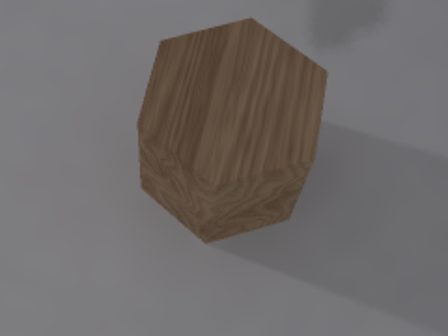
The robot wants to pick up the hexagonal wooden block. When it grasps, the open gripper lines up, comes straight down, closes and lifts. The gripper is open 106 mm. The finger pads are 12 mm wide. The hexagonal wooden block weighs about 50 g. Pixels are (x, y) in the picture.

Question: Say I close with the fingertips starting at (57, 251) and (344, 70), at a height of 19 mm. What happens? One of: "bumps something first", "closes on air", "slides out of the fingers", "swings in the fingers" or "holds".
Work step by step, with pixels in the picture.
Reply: Way in: clear.
The fingers overlap it by 23 mm from their tips.
Width at the pads: 49 mm
Once gripped, the pads press on it about 5° from head-on.
Weight: about 50 g
Center of mass: (227, 134), 2 mm horizontally from the middle of where it's gripped
The pads can hold that.
Answer: holds
